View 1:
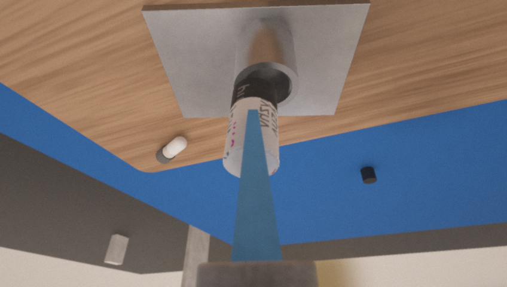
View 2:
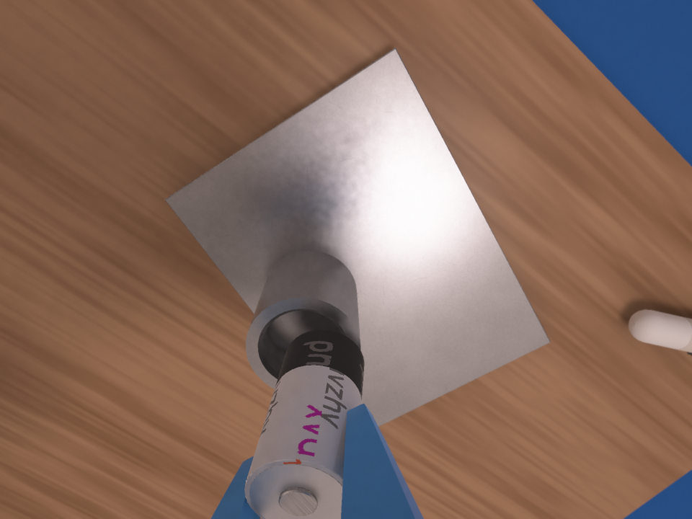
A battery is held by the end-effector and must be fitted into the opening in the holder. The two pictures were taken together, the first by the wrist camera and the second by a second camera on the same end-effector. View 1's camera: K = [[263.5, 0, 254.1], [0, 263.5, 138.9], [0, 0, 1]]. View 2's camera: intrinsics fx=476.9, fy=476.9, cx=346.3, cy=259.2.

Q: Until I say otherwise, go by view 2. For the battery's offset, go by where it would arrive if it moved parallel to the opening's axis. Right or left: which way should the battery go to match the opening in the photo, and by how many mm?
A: Left, 7.4 mm

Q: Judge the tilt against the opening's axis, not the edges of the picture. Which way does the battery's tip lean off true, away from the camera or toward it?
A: Toward

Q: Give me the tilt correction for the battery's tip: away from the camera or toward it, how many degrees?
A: Away from the camera, 5.8°

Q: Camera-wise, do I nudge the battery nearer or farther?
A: nearer

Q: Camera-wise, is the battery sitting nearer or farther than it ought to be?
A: farther

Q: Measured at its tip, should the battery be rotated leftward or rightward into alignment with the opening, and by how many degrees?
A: Leftward, 4.7°

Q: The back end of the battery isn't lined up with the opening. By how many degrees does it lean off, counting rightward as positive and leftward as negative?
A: -4.7°

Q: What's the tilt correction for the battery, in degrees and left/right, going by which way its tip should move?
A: 4.7° left
